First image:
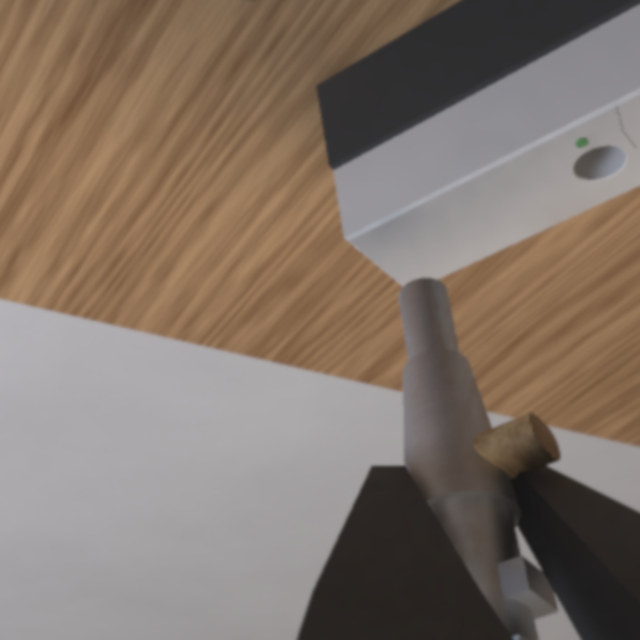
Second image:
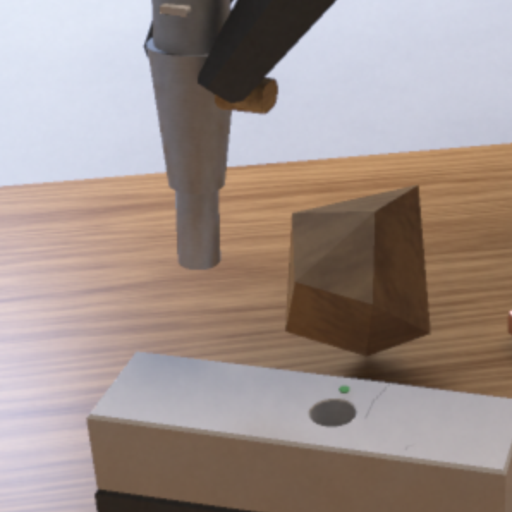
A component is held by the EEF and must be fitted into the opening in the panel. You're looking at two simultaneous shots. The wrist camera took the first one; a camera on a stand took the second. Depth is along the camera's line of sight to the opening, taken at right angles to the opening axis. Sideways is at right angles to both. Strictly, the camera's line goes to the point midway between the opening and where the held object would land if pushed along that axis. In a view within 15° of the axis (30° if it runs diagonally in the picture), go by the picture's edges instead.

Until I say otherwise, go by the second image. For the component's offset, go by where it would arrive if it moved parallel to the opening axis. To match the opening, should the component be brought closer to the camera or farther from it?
Closer

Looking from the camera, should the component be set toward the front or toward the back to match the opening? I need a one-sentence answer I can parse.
It should be set toward the front.

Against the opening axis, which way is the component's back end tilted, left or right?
right

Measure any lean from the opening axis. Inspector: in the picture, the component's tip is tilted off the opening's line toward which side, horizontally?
Left

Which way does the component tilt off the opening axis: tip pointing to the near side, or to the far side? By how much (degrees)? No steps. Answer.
near side, 5°

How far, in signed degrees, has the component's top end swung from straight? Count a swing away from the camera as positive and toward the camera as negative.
+5°

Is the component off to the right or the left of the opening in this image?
The left

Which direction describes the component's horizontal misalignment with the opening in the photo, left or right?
Left
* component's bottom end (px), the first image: x=422, y=293
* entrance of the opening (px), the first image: x=600, y=164
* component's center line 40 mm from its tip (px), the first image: x=462, y=515
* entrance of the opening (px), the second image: x=333, y=412
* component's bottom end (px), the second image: x=199, y=261
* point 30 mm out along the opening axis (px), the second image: x=325, y=266
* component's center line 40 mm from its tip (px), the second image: x=192, y=48
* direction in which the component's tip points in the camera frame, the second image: [-0.05, 0.90, 0.43]
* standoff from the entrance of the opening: 19.4 mm
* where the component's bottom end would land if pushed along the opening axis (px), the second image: x=208, y=350
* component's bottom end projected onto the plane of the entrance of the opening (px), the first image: x=403, y=199

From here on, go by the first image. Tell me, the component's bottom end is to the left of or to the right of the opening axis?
left
